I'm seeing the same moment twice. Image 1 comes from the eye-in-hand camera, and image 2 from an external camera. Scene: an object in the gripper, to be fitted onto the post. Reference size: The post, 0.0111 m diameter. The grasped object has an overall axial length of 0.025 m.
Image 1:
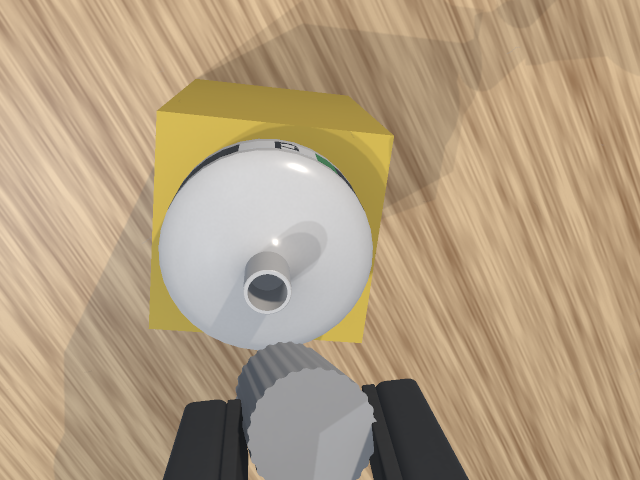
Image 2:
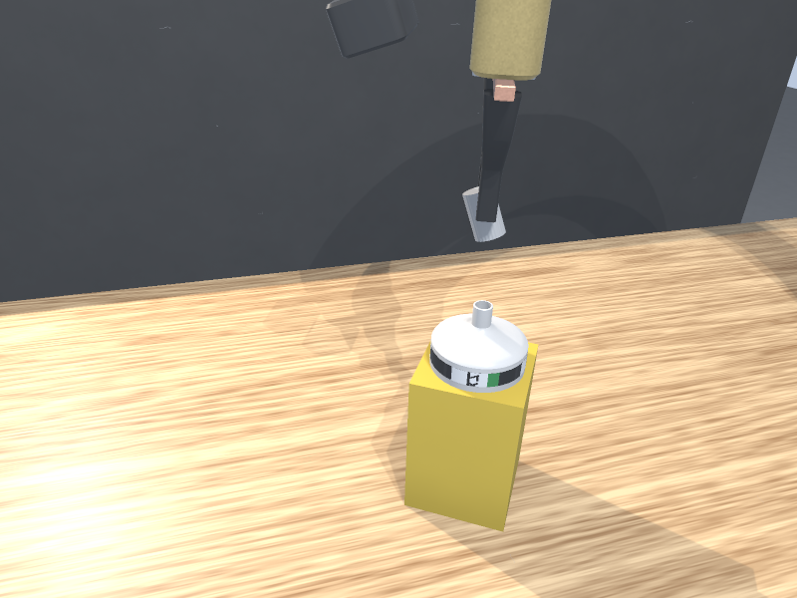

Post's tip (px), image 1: (267, 292)
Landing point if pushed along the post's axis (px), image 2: (483, 302)
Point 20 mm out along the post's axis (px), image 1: (267, 334)
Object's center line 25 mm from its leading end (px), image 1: (312, 432)
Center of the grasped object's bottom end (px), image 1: (285, 391)
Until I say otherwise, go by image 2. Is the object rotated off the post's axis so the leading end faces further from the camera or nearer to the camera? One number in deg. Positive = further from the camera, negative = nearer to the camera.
-7.5
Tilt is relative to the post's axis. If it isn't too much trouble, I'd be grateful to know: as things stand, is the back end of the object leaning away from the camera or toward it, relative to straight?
Away
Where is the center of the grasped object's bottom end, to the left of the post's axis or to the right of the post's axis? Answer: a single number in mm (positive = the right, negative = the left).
-0.2
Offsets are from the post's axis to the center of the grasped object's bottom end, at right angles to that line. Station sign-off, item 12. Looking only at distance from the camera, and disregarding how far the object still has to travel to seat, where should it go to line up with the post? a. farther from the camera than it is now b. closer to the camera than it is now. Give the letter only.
b
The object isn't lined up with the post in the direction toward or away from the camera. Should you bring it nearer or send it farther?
Nearer
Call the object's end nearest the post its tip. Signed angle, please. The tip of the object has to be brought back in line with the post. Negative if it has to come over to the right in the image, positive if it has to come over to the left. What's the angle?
20.5°
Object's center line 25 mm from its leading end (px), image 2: (478, 190)
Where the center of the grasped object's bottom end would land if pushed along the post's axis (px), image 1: (279, 291)
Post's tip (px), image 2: (483, 305)
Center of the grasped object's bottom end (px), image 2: (490, 235)
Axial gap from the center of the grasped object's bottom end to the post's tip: 40.8 mm
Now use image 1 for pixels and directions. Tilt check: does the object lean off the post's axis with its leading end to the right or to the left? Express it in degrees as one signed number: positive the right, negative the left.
-6.7
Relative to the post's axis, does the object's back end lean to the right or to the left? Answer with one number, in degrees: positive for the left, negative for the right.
-6.7
